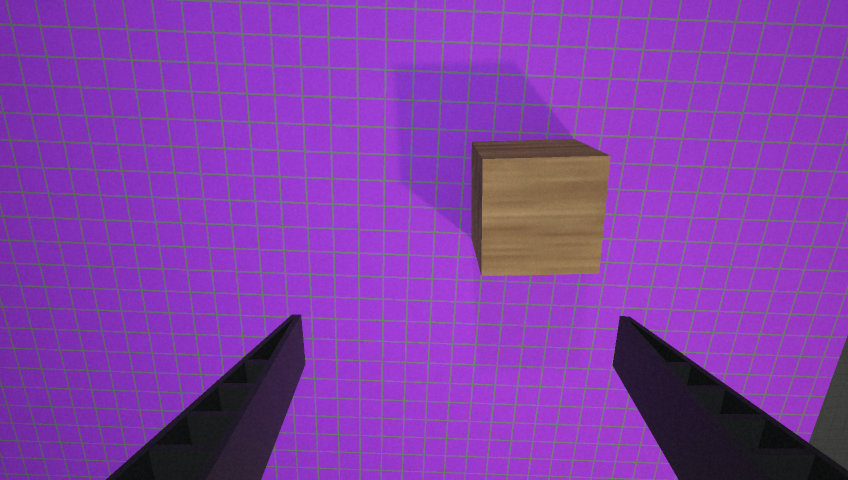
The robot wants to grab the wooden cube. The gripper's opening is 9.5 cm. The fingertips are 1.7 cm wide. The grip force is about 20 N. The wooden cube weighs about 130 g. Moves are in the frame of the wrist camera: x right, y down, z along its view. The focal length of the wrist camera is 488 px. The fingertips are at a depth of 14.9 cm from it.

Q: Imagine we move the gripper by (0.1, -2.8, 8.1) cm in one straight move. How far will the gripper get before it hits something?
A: All the way
